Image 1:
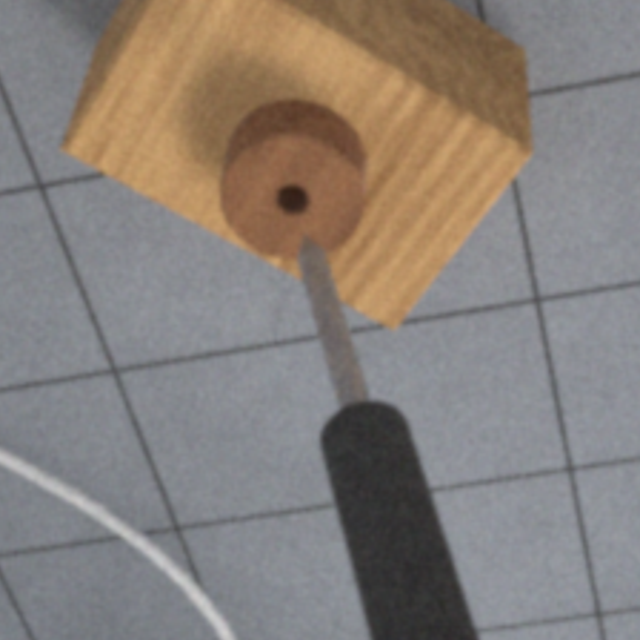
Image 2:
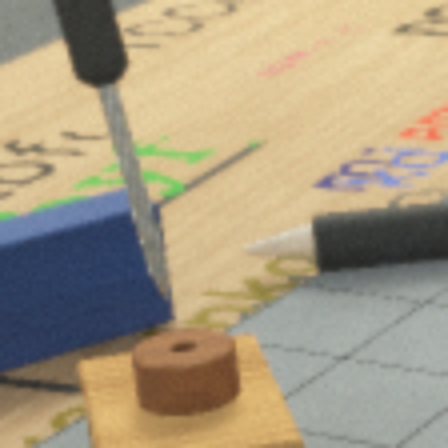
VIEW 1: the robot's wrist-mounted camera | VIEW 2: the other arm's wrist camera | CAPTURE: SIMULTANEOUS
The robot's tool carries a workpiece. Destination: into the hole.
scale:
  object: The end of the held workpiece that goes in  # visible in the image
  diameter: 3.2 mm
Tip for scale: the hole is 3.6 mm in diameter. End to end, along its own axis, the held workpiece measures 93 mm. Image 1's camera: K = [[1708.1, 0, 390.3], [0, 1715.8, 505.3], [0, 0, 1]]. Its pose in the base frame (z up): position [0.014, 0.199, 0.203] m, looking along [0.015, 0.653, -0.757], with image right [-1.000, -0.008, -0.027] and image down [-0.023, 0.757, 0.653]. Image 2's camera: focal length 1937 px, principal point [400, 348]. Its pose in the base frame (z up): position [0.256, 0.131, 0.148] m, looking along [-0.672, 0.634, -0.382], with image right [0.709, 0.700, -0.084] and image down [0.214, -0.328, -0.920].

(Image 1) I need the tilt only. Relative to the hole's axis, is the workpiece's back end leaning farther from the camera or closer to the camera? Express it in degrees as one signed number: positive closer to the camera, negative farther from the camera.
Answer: 2
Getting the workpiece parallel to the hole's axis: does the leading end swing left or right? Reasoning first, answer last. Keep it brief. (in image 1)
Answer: Leading end at [305, 235]
50 mm back along its center line: [393, 533]
If it were straight, that would be at [268, 543]
The difference has a component of 122.7 px right
At about 11.48 px/mm, that's 122.7 / 11.48 = 10.7 mm
Its back end leans asin(10.7 / 50) = 12° that way, so its leading end points left
Answer: right
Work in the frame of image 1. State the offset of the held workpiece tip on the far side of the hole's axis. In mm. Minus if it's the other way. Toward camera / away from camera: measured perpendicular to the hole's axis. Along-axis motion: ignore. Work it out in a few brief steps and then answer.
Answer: Image 1: leading end at [305, 235], hole at [291, 200]
Image 2: leading end at [167, 299], hole at [183, 347]
Let g be the gap along the axis, d the offset away from image 1's camera, and s the offset to the right in image 1
s ≈ 2.0 mm
In image 1 it looks 3.5 mm out along the axis: 0.52 g + 0.86 d - 0.01 s = 3.5
In image 2 it looks 7.6 mm out along the axis: 0.93 g + 0.18 d + 0.33 s = 7.6
Solving: g = 7.6 mm, d = -0.5 mm
Answer: -0.5
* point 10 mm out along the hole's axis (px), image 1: [285, 248]
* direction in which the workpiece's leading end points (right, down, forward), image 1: [-0.19, -0.64, 0.75]
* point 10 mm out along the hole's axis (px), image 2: [174, 287]
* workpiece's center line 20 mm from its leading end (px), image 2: [132, 175]
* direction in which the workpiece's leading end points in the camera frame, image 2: [0.24, 0.94, 0.23]
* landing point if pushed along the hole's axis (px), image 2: [174, 344]
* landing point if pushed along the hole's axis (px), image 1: [309, 199]
